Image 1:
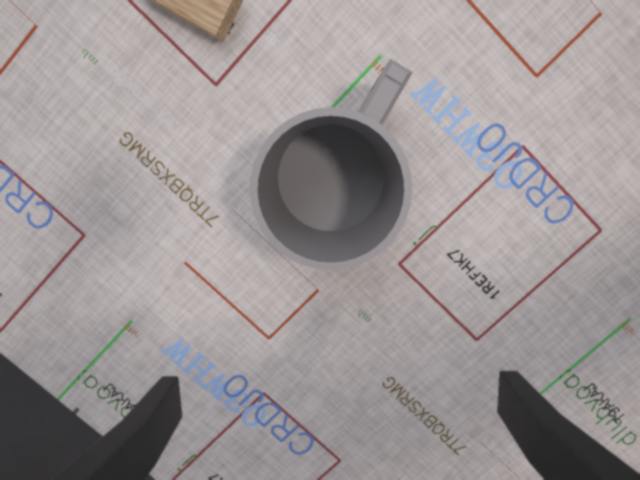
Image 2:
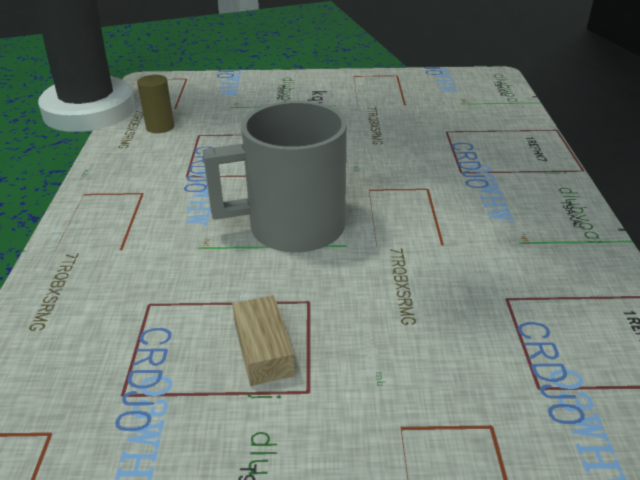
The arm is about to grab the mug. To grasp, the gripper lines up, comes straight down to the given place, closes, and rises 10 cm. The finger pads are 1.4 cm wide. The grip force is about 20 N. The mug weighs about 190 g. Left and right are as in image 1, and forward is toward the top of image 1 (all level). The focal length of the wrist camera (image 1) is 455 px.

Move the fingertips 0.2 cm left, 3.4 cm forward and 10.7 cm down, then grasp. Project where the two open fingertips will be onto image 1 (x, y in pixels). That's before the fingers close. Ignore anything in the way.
(242, 222) and (423, 217)

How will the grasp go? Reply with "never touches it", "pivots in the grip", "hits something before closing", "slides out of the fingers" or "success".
success

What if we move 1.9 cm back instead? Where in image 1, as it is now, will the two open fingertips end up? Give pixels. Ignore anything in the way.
(184, 454) and (492, 450)

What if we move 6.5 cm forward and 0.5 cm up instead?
(158, 174) and (525, 163)

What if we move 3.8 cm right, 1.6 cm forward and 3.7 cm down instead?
(315, 302) and (571, 297)
